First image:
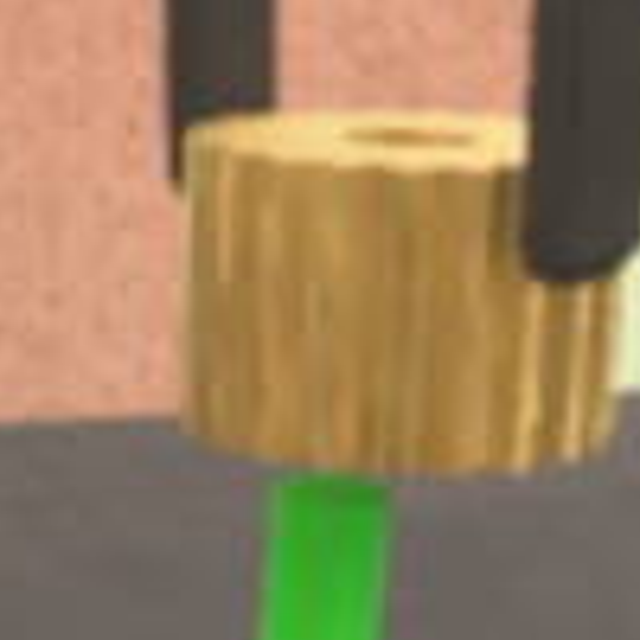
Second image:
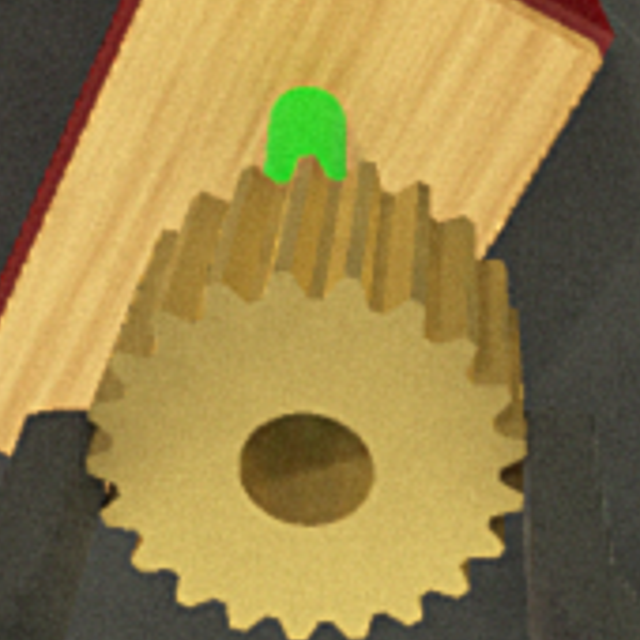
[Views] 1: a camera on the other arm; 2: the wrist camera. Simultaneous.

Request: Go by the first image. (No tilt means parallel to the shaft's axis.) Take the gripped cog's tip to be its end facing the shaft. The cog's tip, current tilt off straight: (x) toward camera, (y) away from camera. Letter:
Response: x
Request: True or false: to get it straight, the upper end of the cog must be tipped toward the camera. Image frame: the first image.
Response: True
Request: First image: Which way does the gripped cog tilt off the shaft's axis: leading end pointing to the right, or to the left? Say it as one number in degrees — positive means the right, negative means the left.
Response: +3
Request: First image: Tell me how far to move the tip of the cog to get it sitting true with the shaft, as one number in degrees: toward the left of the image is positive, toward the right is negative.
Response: 3°
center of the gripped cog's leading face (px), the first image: (393, 424)
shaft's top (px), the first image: (333, 490)
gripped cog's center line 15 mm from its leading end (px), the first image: (407, 204)
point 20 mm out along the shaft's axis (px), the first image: (360, 205)
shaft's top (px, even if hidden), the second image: (298, 338)
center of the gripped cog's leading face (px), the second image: (327, 336)
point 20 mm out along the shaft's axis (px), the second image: (292, 470)
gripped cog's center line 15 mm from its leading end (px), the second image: (311, 437)
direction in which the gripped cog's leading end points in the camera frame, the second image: [0.01, -0.56, 0.83]
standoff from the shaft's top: 5.1 mm
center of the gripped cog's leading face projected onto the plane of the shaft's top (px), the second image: (327, 306)
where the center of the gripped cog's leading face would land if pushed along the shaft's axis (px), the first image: (385, 494)
